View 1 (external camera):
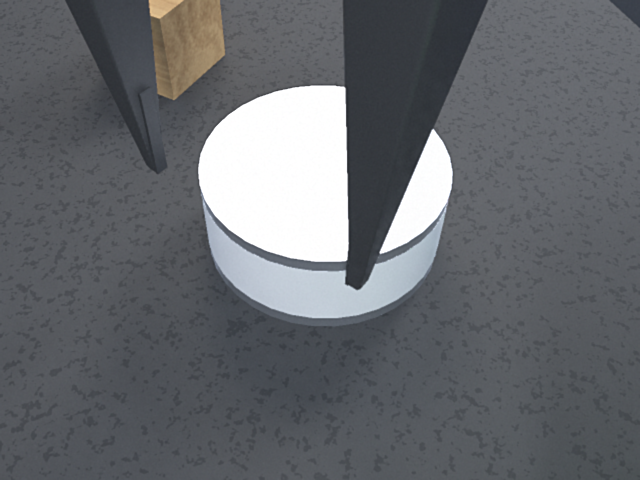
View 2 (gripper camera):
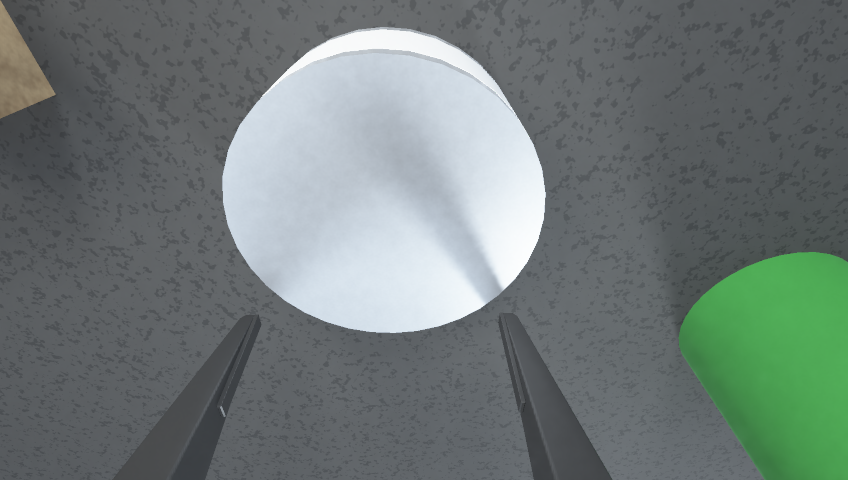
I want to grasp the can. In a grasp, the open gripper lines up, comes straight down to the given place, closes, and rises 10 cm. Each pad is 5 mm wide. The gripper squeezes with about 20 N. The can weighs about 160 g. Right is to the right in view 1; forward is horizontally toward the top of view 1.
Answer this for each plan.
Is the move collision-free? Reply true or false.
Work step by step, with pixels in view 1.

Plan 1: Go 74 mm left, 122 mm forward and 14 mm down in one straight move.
Path of the gripper's tip: [249, 221] to [102, 36]
Height above the table: 35 mm to 21 mm
After 7 mm, a finger hits the can at [337, 261].
Answer: false
